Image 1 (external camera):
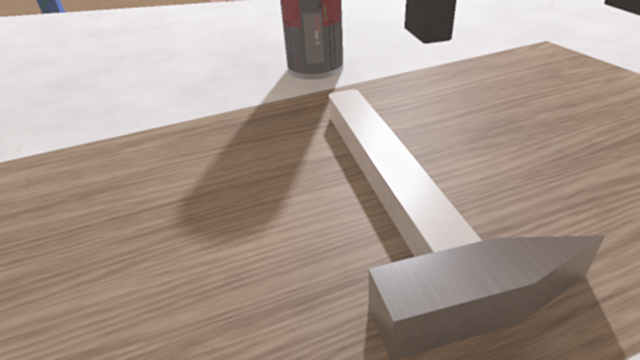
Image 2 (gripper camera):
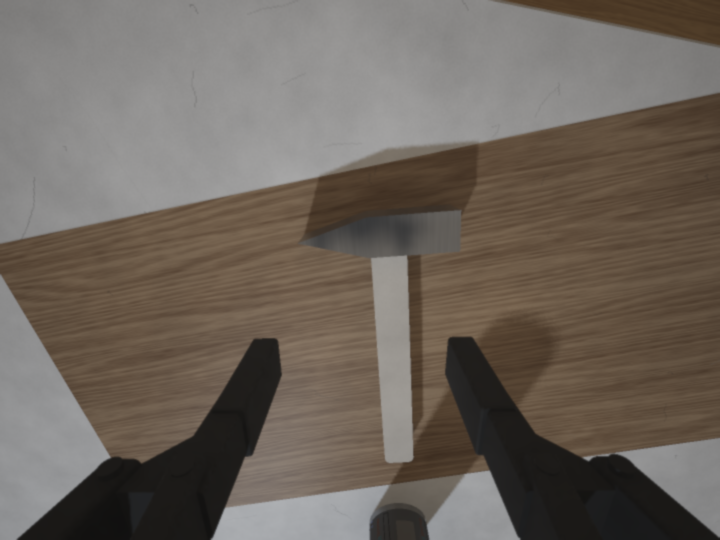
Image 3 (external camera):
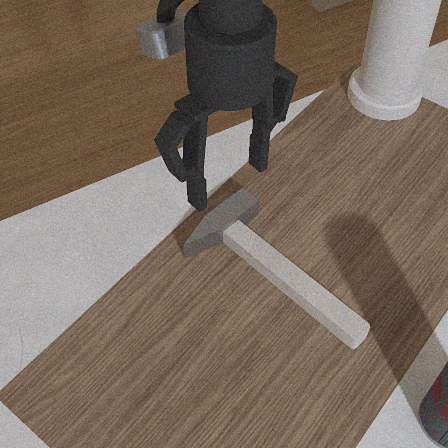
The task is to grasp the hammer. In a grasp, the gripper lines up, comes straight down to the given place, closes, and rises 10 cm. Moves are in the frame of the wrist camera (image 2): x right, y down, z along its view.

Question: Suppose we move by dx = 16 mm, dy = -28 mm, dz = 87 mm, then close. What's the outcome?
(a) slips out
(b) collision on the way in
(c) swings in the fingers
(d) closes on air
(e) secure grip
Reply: e

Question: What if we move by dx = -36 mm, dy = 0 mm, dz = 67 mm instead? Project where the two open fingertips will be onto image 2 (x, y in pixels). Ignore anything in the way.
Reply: (247, 326) and (352, 325)

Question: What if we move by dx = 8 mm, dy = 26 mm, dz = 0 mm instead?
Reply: (301, 429) and (466, 428)
